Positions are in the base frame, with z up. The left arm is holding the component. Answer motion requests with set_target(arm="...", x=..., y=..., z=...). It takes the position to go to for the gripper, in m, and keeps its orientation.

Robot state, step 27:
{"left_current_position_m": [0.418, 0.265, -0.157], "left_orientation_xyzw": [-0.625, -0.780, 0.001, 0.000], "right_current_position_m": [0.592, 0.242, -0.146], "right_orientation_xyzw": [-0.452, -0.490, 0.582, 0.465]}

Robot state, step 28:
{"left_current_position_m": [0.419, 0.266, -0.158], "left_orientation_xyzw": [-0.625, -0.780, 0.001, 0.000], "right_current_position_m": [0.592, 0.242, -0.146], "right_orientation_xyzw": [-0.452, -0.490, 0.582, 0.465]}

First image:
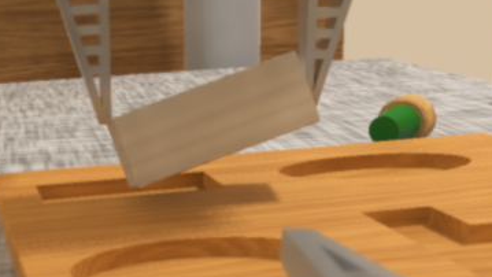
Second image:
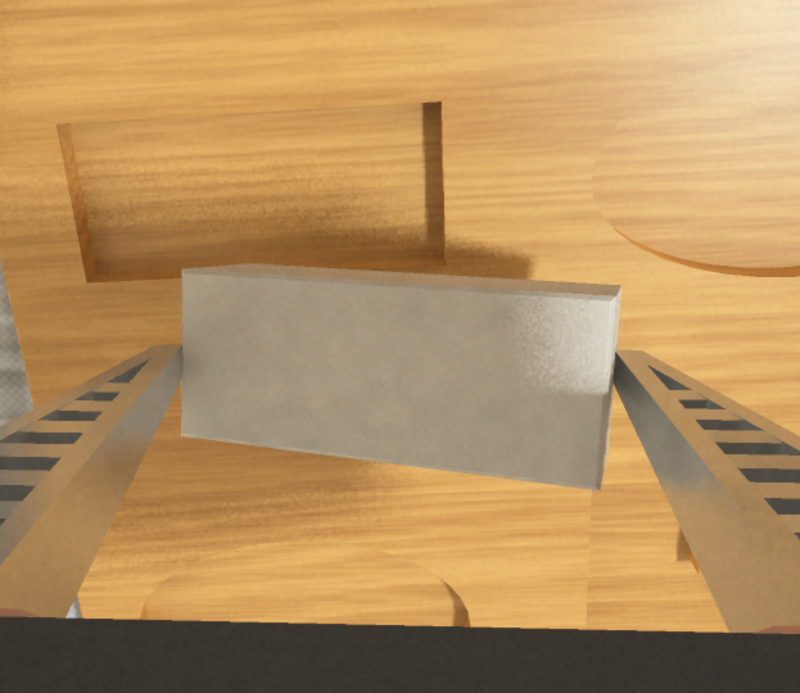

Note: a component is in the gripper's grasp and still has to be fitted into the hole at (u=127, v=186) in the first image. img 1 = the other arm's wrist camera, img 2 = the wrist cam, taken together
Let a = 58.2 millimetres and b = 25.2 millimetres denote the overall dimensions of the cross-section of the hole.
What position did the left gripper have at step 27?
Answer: [0.418, 0.265, -0.157]
